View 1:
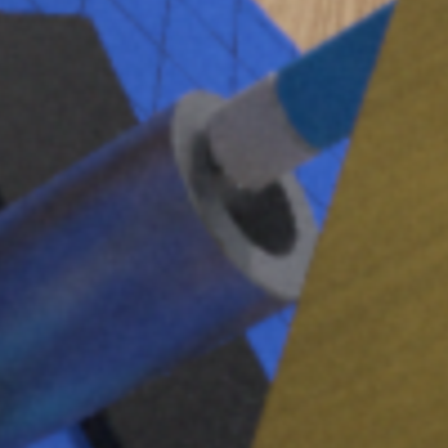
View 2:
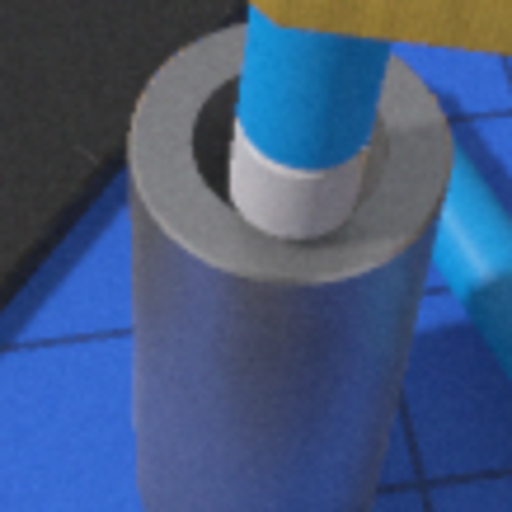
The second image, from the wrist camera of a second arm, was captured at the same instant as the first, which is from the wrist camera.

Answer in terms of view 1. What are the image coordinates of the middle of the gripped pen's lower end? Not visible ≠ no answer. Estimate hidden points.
(230, 152)
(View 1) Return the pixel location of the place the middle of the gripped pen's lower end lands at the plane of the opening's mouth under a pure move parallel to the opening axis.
(221, 157)
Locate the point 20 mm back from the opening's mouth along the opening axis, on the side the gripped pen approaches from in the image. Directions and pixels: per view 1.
(403, 103)
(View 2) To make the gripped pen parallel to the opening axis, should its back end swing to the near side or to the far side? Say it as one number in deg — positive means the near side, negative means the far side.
0
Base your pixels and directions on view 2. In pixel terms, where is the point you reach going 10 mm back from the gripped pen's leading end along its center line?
(305, 114)
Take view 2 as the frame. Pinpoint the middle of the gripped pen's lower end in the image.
(292, 190)
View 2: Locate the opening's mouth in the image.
(290, 142)
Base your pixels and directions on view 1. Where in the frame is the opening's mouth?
(252, 192)
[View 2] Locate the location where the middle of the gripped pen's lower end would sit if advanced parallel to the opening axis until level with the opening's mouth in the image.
(291, 199)
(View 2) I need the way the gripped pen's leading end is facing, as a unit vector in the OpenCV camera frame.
[-0.03, 0.54, 0.84]
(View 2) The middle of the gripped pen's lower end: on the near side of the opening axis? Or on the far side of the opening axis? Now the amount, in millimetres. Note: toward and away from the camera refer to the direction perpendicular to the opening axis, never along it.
Near side, 5.3 mm
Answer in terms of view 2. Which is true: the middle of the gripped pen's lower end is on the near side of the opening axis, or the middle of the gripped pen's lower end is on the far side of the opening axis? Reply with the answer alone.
Near side
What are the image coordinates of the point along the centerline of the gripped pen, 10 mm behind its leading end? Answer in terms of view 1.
(303, 108)
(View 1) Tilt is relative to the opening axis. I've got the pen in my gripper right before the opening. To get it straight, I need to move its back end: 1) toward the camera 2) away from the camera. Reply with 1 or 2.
2
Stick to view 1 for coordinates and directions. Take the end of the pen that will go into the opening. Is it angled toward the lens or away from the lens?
Away from the lens
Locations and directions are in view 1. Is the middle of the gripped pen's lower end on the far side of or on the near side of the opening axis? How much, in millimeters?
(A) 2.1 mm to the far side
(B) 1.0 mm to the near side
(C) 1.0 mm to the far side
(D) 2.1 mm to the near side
D
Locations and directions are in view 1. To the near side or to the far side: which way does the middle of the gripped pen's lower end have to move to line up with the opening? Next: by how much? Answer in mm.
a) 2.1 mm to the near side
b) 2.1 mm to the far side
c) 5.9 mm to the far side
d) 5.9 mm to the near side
b
